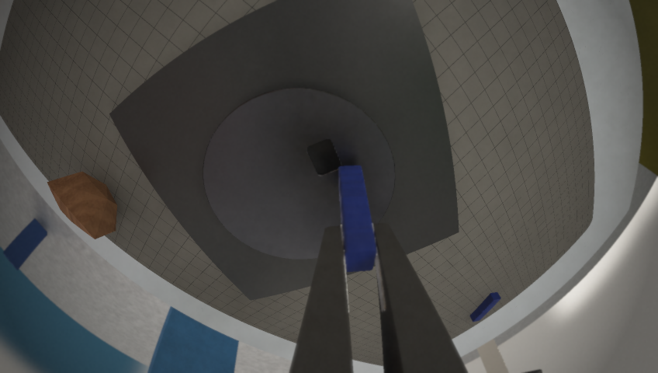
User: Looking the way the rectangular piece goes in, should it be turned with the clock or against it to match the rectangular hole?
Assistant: Against it

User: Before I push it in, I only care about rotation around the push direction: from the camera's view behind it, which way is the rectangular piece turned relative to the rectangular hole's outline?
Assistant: Clockwise

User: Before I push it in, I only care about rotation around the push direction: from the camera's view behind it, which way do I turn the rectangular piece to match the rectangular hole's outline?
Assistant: Counterclockwise

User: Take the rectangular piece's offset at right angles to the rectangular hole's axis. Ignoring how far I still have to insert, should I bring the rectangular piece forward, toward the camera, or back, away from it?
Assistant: I should bring it forward.

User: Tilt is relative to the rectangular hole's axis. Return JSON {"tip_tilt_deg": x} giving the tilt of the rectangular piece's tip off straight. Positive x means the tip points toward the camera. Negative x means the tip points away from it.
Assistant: {"tip_tilt_deg": 12}

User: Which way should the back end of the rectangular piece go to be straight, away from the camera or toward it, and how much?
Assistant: Toward the camera, 12 degrees.

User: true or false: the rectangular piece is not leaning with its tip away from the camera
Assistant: true

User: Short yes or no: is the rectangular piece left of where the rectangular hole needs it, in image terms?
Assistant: No

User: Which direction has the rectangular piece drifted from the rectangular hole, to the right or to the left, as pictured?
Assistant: It has drifted to the right.

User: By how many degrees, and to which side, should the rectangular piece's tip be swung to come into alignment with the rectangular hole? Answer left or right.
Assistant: 6 degrees, left

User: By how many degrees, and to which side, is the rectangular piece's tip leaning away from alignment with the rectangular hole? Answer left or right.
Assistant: 6 degrees, right

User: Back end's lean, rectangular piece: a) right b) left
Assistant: b
